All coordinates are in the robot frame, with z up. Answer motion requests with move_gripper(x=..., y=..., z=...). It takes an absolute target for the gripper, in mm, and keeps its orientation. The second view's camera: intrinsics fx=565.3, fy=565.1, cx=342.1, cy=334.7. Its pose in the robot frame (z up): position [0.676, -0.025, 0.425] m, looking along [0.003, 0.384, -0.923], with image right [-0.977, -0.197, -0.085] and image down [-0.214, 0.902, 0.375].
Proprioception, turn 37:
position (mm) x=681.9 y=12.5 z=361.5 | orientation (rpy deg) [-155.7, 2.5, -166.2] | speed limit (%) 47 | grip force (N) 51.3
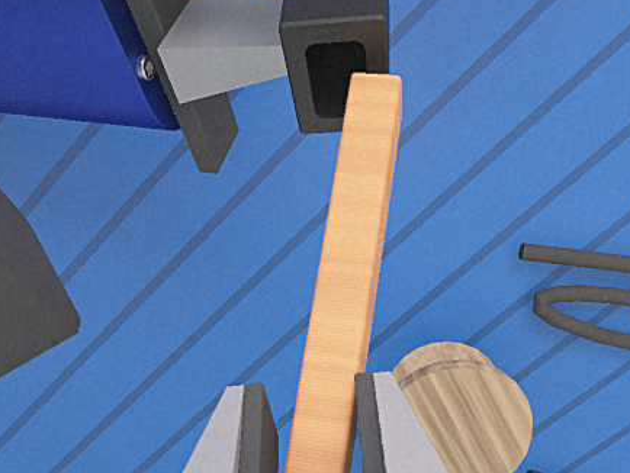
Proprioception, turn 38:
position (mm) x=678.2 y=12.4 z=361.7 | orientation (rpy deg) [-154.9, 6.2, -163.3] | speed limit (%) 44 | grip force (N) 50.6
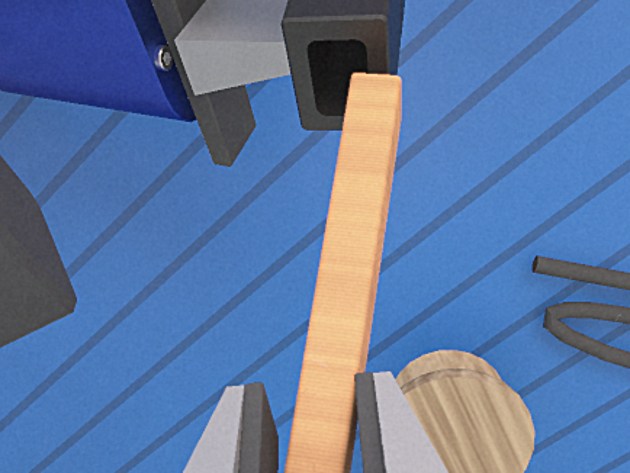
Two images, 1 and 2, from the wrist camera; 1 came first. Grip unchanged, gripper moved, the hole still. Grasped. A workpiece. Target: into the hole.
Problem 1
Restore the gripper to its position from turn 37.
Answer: move_gripper(x=681.9, y=12.5, z=361.5)

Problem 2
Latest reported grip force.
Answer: 50.6 N

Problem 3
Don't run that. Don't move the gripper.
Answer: move_gripper(x=678.2, y=12.4, z=361.7)
